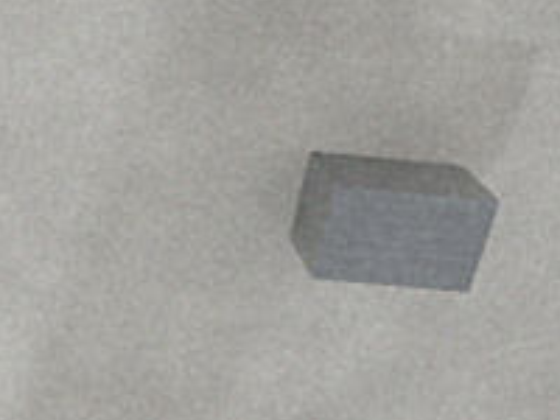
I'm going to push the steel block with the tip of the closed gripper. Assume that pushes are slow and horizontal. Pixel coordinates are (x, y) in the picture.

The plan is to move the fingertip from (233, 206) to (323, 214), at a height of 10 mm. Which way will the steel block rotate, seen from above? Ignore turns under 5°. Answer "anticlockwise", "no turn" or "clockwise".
no turn
